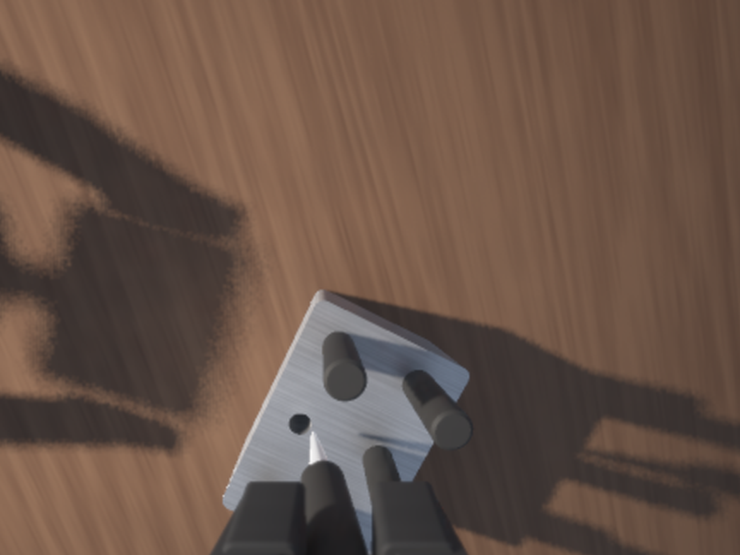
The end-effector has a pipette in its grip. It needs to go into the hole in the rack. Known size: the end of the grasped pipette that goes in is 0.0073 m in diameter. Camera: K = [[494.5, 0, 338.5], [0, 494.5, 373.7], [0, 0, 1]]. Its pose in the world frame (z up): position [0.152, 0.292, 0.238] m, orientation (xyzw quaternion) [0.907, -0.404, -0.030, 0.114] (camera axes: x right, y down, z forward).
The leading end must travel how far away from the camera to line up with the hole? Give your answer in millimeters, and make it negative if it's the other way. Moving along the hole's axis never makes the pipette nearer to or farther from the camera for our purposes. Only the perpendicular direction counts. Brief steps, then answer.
Leading end at (313, 433), hole at (300, 424)
Gap along the axis ≈ 11.9 mm
Pushed straight in, it lands at (313, 422)
Its miss has a component of 2.6 px nearer to the camera
Scale that way ≈ 2.53 px/mm
Offset = 2.6 / 2.53 = 1.0 mm
=> 1.0
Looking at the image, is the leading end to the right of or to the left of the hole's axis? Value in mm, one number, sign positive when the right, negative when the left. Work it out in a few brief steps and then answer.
Leading end at (313, 433), hole at (300, 424)
Gap along the axis ≈ 11.9 mm
Pushed straight in, it lands at (313, 422)
Its miss has a component of 13.6 px to the right
Scale that way ≈ 2.67 px/mm
Offset = 13.6 / 2.67 = 5.1 mm
=> 5.1
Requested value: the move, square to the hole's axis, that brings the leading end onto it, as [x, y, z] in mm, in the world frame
[-3.9, 3.4, 0.0]
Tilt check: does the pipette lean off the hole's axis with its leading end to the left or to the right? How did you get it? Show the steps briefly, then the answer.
Leading end at (313, 433)
50 mm back along its center line: (323, 488)
If it were straight, that would be at (311, 502)
The difference has a component of 11.6 px to the right
At about 3.94 px/mm, that's 11.6 / 3.94 = 2.9 mm
Its rear end leans asin(2.9 / 50) = 3° that way, so its leading end points to the left
=> left
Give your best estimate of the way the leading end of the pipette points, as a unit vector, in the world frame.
[-0.10, 0.00, -1.00]
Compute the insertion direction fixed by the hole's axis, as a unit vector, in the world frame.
[0.00, 0.00, -1.00]
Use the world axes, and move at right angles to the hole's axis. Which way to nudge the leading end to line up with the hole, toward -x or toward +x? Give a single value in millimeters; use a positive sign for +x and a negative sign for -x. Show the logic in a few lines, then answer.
Move to the right ≈ -5.1 mm, along [0.60, -0.80, 0.00]
Move further from the camera ≈ 1.0 mm, along [-0.80, -0.60, 0.00]
x: -5.1 × 0.6 + 1.0 × -0.8 = -3.9 mm
=> -3.9
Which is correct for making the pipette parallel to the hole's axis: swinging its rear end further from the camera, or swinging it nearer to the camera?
further
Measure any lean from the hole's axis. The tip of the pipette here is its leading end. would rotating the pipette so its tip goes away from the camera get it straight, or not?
no
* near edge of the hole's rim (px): (300, 413)
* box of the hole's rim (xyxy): [288, 413, 311, 434]
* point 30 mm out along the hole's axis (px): (296, 455)
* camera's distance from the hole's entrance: 18.7 cm
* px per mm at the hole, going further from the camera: 2.5
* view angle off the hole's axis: 19°
